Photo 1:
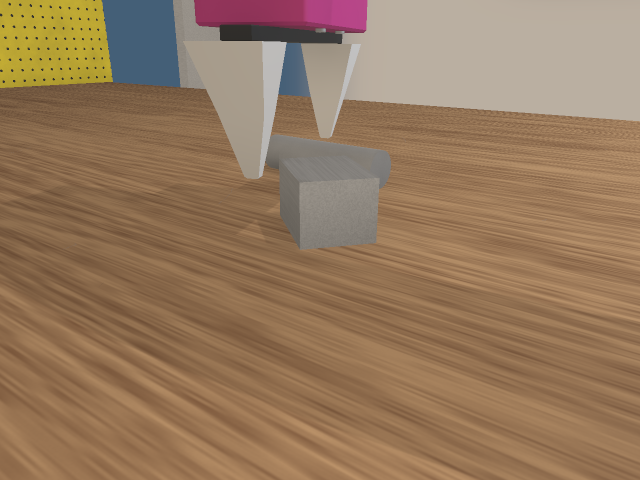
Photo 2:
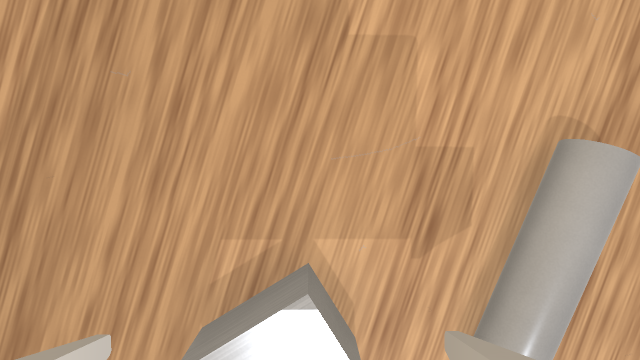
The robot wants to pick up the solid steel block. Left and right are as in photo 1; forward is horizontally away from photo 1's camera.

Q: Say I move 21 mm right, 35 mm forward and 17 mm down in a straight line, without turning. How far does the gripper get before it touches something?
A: About 28 mm
